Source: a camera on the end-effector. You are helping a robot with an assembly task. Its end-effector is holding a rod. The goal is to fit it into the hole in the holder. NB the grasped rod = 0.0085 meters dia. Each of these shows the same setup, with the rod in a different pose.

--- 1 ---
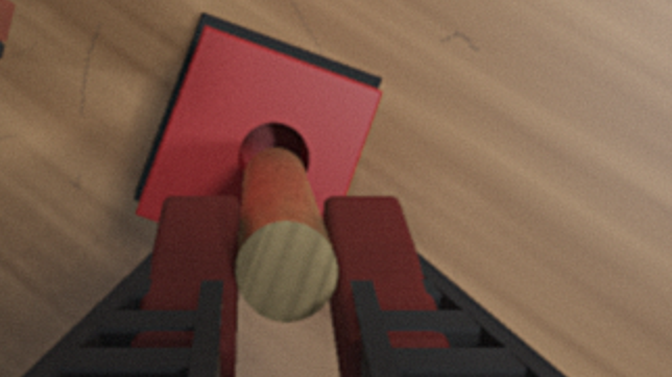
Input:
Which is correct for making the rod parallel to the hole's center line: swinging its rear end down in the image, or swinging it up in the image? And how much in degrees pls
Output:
Up, 2 degrees
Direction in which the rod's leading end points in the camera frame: [0.00, 0.03, 1.00]

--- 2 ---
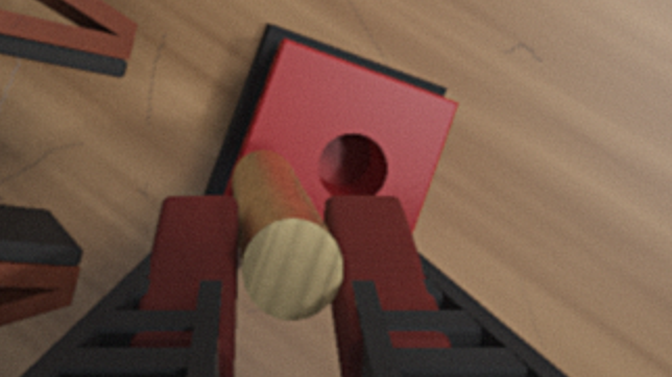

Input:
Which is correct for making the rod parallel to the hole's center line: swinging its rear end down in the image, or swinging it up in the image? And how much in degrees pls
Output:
Up, 1 degree
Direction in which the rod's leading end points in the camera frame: [-0.05, 0.04, 1.00]

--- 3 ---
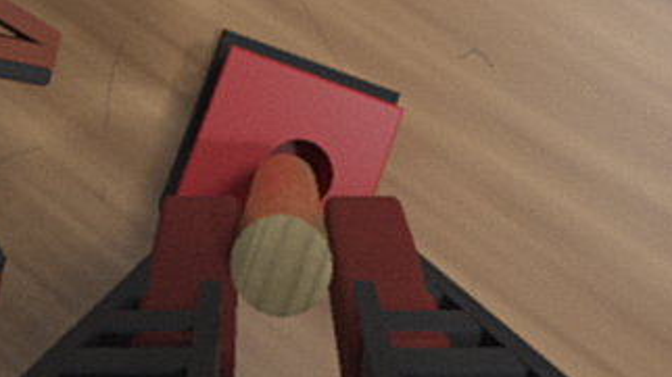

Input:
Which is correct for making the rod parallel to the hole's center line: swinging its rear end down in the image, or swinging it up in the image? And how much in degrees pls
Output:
0 degrees
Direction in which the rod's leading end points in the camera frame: [0.04, 0.06, 1.00]

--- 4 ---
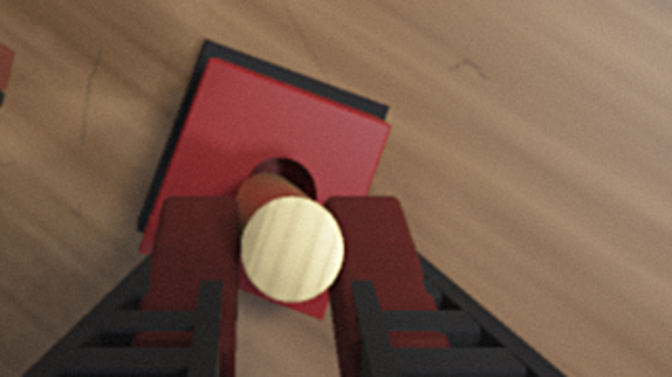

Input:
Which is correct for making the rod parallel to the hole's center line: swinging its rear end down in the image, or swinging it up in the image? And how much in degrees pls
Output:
Down, 6 degrees
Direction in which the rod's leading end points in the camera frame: [-0.04, 0.16, 0.99]

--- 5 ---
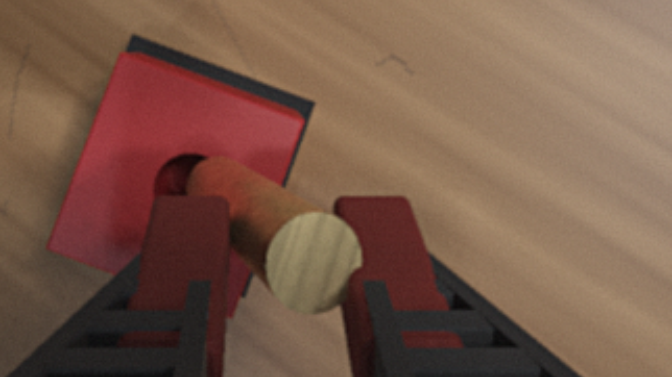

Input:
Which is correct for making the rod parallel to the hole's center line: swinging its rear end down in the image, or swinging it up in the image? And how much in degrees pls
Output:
0 degrees
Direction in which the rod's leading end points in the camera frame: [-0.25, 0.07, 0.97]

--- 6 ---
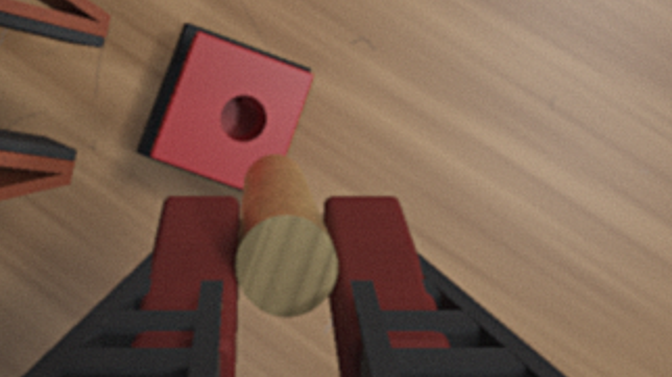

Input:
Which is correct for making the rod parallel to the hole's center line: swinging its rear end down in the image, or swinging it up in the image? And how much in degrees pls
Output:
Up, 1 degree
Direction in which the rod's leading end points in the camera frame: [0.00, 0.06, 1.00]

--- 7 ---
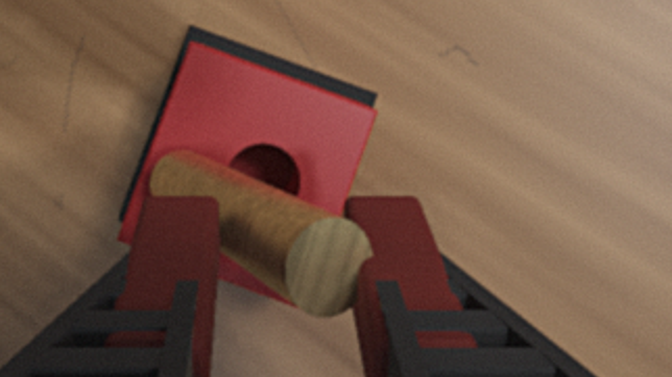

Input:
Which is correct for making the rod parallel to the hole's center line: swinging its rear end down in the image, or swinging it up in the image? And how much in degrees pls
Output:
Up, 2 degrees
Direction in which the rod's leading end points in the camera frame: [-0.40, 0.02, 0.92]

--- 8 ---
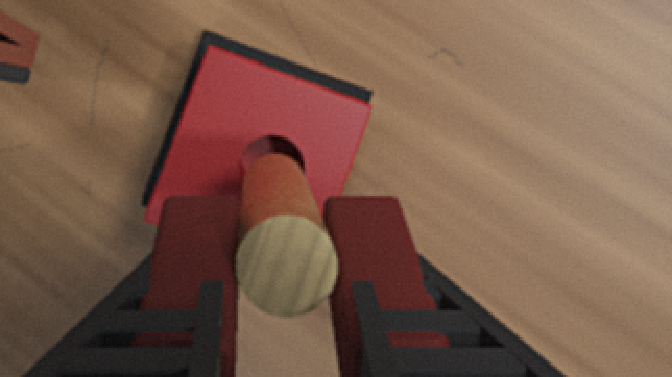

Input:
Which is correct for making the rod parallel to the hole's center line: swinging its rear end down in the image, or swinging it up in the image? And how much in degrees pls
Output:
0 degrees
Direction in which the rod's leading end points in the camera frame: [0.00, 0.06, 1.00]
